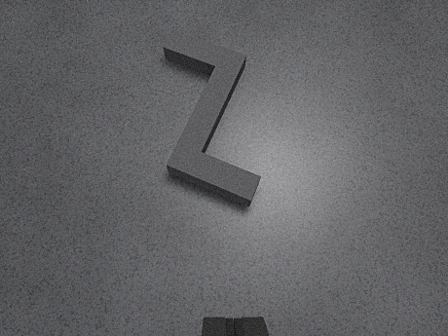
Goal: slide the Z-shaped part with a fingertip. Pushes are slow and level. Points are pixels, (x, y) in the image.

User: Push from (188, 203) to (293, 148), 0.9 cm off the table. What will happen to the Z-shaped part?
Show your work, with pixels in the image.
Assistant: In the image, it goes mostly right.
The center of mass is at (208, 112).
The push's line passes below the center of mass.
Pushing right, below the center of mass, turns it counterclockwise.
Answer: It slides, and turns counterclockwise by about 35° (seen from above).
